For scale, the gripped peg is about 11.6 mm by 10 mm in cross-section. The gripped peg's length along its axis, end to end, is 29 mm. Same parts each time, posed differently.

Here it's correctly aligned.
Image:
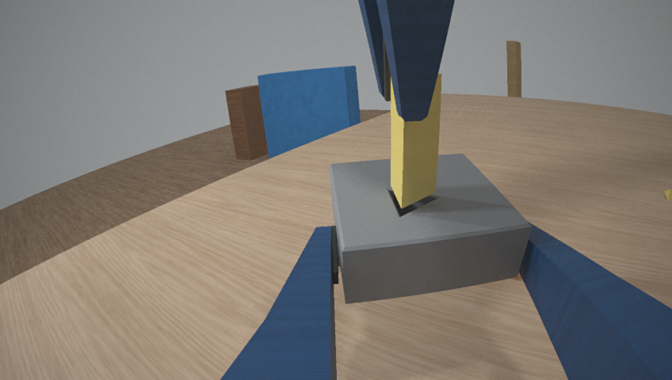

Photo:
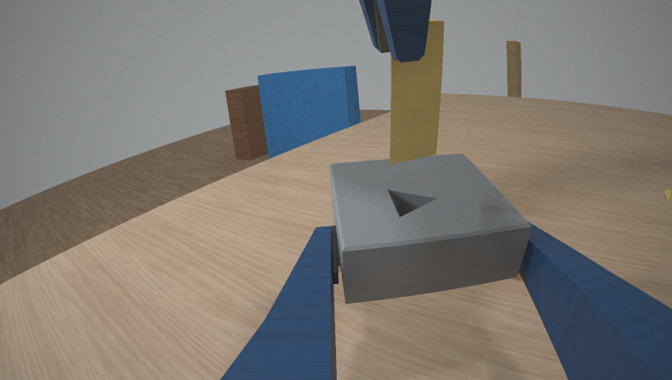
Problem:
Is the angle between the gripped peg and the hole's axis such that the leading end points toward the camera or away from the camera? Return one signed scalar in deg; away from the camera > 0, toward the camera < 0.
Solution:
4
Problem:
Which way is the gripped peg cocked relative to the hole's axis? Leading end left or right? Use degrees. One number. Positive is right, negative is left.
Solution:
-1
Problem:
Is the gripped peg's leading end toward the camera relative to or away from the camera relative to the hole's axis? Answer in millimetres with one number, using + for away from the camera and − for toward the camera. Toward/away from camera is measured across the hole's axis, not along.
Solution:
-2
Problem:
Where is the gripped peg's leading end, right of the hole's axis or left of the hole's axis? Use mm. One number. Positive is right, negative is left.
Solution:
-1
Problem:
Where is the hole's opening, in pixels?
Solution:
(408, 199)
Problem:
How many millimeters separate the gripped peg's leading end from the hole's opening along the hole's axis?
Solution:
13 mm

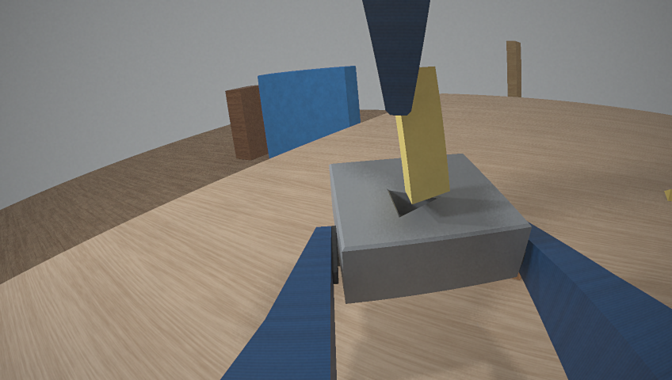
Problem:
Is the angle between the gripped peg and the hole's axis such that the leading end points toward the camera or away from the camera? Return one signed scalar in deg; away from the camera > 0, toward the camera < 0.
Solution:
-13
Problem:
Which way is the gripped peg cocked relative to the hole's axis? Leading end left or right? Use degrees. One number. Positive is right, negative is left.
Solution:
9
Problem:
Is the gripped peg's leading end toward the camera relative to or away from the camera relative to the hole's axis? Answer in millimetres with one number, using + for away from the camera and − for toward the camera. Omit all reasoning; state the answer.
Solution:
-2
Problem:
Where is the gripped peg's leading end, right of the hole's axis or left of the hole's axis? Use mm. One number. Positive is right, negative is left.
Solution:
3
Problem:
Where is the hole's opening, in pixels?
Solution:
(408, 199)
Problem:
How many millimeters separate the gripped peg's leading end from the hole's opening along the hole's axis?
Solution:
3 mm

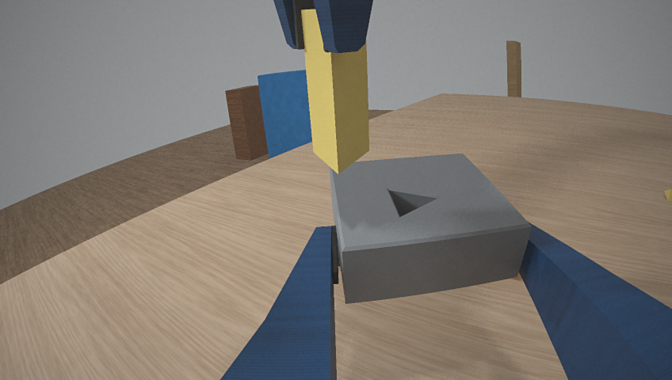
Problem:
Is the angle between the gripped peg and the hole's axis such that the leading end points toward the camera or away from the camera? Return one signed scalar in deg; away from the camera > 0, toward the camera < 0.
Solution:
2
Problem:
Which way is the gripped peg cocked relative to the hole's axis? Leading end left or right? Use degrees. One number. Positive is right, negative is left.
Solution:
0
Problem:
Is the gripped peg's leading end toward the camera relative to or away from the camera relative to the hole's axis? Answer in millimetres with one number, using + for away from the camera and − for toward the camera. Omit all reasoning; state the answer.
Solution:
-10
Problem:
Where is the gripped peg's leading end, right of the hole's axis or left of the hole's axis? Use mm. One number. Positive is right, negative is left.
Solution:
-15
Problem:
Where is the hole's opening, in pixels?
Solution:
(408, 199)
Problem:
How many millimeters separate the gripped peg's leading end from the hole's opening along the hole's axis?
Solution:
16 mm

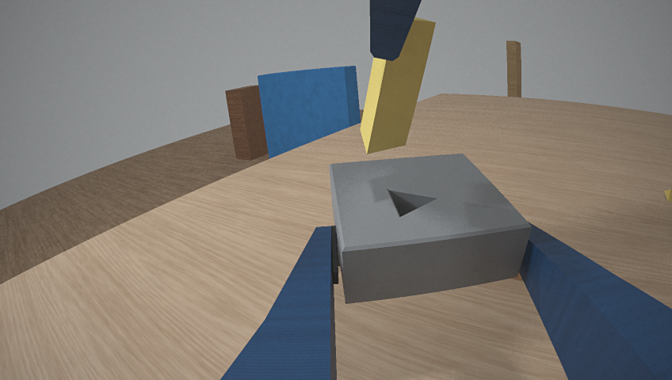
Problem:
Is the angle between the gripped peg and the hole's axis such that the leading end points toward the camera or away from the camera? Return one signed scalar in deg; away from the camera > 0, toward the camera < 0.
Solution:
6
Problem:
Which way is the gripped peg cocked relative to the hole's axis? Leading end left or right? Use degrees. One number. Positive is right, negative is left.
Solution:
-12
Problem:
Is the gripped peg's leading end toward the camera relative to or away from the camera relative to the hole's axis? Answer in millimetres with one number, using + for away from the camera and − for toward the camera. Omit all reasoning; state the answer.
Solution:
1
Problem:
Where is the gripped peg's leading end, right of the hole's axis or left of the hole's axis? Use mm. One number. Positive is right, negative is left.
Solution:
-8
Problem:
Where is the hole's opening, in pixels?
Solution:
(408, 199)
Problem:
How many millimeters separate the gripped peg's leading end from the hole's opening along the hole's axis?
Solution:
14 mm
